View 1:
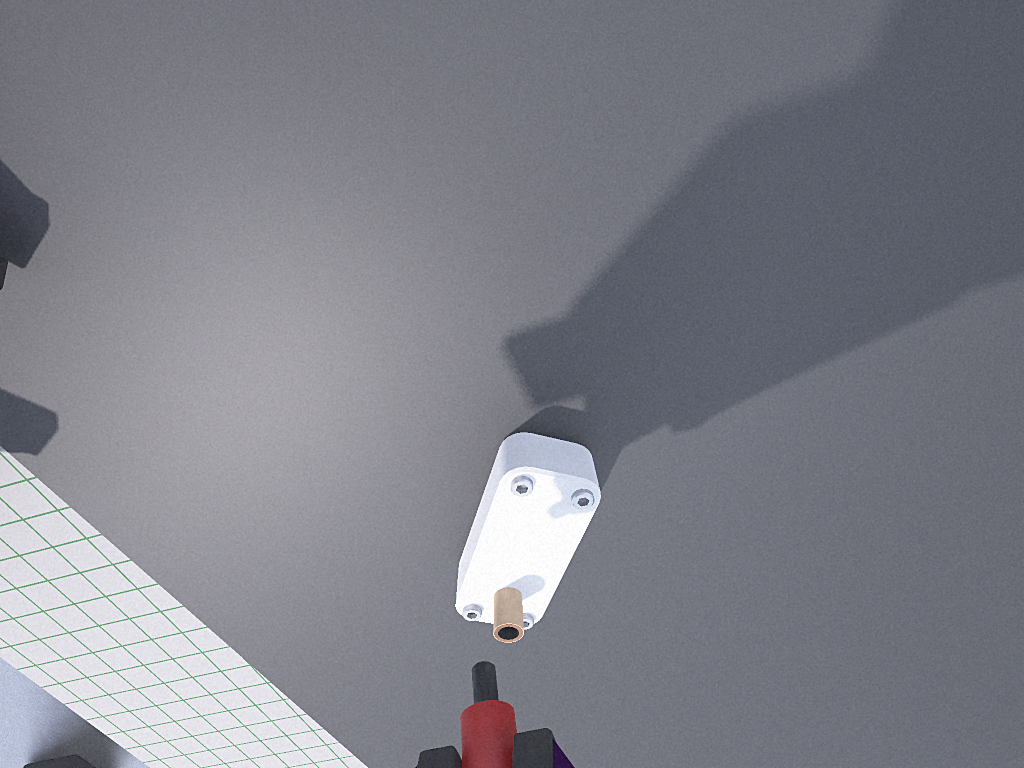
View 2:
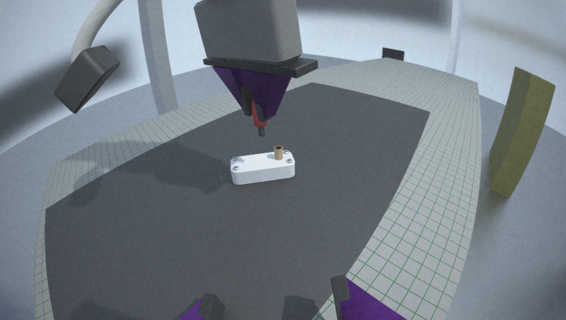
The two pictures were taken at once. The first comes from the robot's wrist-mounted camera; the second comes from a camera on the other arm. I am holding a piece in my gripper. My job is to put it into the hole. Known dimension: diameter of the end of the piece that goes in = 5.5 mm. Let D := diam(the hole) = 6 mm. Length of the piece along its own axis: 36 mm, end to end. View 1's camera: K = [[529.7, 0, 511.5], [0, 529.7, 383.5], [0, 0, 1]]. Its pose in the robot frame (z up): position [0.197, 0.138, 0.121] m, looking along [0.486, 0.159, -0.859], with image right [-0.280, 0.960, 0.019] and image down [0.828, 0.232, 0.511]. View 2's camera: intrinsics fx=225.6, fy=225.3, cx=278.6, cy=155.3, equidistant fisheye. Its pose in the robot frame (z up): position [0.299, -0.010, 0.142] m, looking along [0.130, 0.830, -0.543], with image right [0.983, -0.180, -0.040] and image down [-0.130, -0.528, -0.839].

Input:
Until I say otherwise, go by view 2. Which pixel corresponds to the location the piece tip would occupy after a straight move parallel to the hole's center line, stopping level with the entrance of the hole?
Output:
(263, 155)
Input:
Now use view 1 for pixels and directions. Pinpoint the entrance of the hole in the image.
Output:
(508, 633)
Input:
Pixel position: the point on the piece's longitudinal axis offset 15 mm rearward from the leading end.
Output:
(489, 735)
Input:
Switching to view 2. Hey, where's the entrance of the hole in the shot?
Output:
(278, 147)
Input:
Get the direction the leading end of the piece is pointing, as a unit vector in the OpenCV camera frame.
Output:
[0.08, 0.89, 0.45]
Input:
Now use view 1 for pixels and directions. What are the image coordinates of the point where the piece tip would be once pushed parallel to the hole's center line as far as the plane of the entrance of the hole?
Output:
(485, 591)
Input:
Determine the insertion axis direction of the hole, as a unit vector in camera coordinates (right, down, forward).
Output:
[-0.02, -0.51, 0.86]
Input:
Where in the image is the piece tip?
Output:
(483, 665)
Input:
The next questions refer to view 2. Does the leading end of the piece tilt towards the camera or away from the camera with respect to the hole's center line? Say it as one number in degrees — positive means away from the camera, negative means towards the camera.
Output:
-6
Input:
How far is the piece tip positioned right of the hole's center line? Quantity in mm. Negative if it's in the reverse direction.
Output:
-14.4
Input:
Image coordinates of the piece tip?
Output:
(262, 136)
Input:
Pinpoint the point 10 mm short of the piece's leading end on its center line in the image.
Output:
(260, 125)
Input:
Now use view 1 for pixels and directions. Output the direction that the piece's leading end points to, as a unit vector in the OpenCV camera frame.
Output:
[-0.13, -0.51, 0.85]
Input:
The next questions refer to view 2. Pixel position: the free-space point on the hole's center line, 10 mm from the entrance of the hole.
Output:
(277, 138)
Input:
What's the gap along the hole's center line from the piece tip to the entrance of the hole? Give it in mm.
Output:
20.4 mm
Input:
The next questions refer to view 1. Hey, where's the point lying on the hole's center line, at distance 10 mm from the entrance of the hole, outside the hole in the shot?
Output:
(509, 667)
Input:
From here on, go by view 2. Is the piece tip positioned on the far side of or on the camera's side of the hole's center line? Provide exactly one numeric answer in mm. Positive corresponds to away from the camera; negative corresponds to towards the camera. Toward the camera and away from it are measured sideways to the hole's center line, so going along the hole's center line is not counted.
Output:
-12.7
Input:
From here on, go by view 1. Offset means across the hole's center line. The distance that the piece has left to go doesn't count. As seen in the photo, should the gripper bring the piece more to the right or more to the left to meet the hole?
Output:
It should bring it more to the right.
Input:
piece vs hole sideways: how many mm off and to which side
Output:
6.4 mm, left
